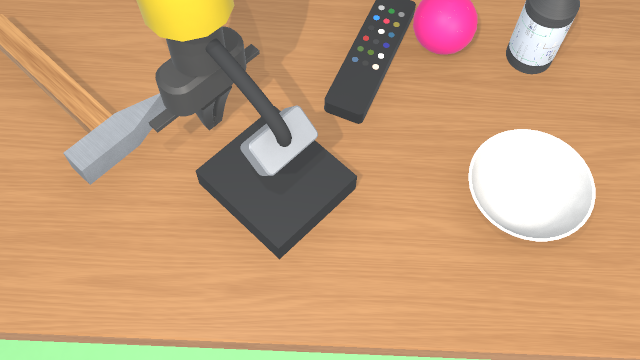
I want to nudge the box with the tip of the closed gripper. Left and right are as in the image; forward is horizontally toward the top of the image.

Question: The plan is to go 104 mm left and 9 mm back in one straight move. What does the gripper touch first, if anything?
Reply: The hammer
